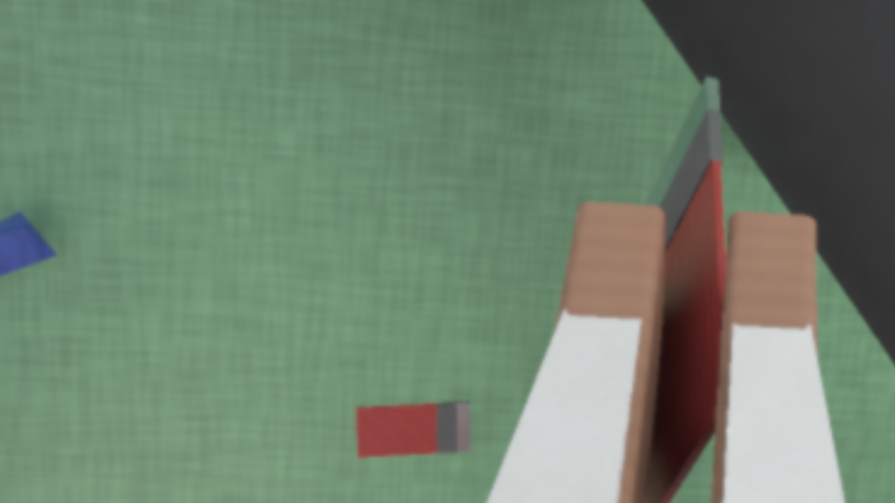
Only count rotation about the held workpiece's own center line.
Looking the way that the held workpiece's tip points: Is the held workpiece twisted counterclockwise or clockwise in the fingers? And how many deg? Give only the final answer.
Clockwise, 19 degrees
